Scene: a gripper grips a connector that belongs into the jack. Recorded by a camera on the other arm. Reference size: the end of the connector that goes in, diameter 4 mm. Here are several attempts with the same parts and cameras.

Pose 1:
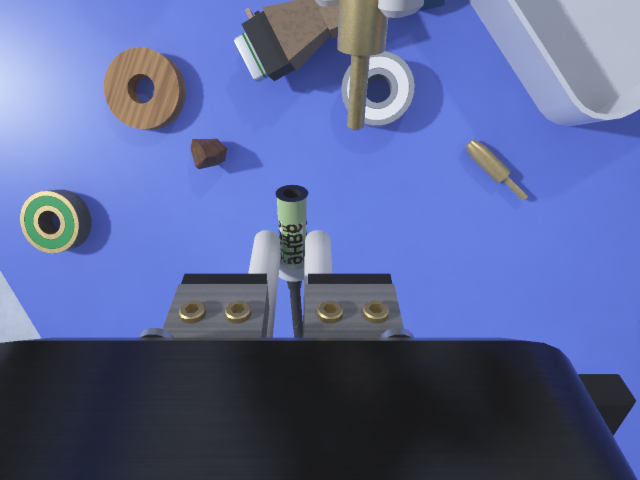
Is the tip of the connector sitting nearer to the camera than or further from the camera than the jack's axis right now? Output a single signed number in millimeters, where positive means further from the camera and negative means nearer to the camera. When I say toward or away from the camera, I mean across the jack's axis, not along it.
8.8

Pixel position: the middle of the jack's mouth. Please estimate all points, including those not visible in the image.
x=291, y=193

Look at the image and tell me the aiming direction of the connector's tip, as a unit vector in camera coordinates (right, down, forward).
[-0.01, 0.80, 0.60]

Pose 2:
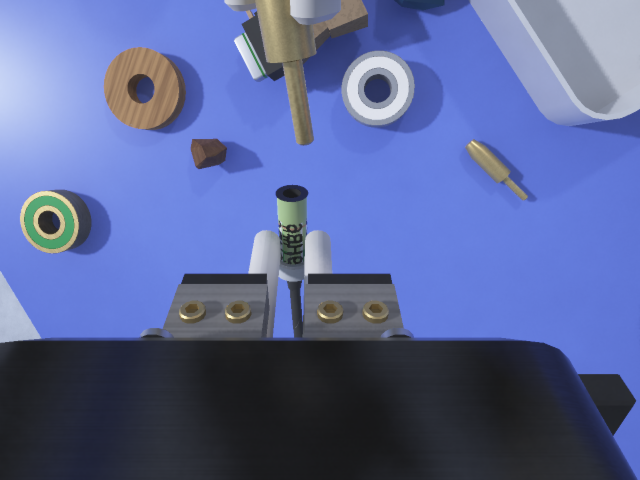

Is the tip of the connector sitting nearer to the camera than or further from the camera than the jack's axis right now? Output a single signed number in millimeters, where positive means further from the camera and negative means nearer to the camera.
-1.2

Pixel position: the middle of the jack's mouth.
x=291, y=193

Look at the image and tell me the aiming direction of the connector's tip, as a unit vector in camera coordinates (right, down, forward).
[0.15, 0.86, 0.48]

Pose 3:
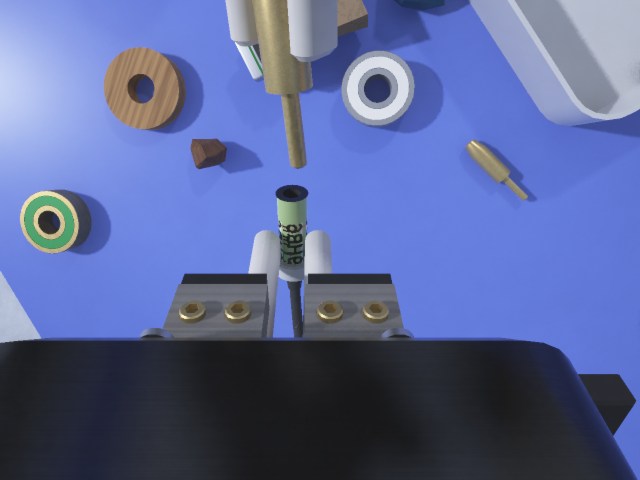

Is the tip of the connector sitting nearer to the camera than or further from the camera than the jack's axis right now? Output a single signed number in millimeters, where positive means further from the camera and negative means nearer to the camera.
1.9

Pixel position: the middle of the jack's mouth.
x=291, y=193

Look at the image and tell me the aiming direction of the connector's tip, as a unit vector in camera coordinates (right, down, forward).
[0.10, 0.85, 0.51]

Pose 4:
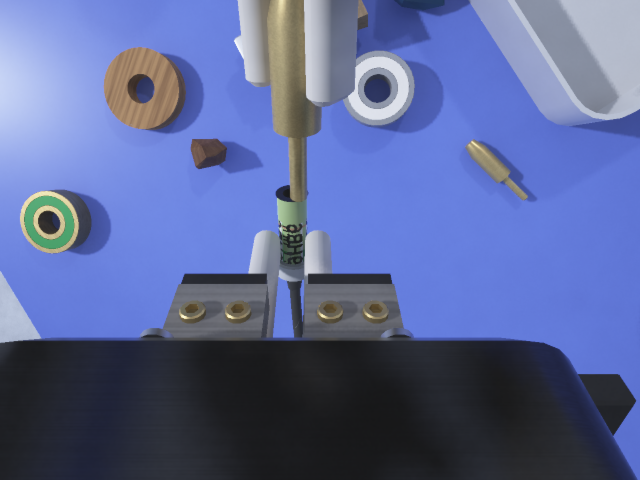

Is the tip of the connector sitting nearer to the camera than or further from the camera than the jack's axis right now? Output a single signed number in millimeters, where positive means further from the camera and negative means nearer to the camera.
-2.9

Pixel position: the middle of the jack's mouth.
x=291, y=193

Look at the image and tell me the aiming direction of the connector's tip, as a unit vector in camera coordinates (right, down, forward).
[0.00, 0.79, 0.62]

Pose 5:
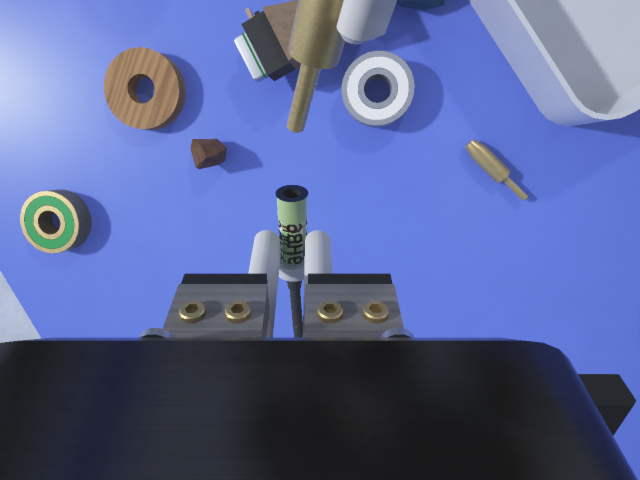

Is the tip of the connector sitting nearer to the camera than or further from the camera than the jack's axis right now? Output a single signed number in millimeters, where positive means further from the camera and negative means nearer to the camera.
2.7

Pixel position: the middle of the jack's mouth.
x=291, y=193

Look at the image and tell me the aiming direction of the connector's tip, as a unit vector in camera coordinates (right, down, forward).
[-0.23, 0.64, 0.73]

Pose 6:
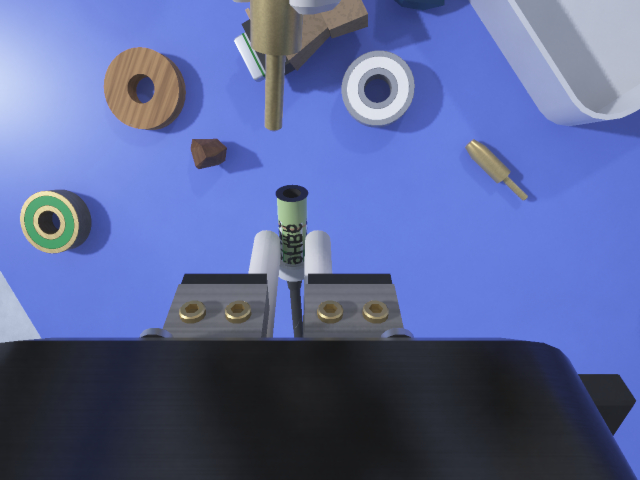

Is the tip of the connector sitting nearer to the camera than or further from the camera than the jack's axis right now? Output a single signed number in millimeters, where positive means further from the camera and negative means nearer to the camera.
3.9

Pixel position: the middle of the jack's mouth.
x=291, y=193

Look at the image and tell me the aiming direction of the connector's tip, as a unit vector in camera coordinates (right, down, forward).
[-0.08, 0.76, 0.64]

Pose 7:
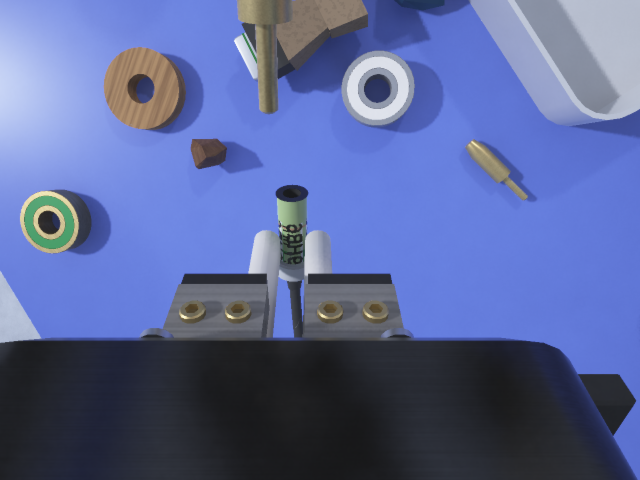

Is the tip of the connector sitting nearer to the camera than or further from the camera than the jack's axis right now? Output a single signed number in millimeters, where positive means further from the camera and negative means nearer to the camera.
-0.8

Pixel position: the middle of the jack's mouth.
x=291, y=193

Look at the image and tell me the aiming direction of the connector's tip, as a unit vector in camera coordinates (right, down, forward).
[-0.02, 0.81, 0.59]

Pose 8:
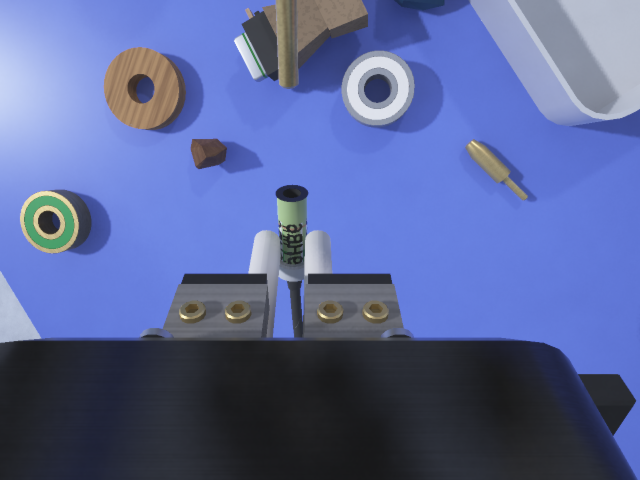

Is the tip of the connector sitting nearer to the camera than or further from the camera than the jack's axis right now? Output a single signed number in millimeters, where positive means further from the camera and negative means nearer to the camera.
0.0

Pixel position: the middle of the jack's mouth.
x=291, y=193

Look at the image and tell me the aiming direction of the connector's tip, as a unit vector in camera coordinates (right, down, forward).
[0.00, 0.81, 0.59]
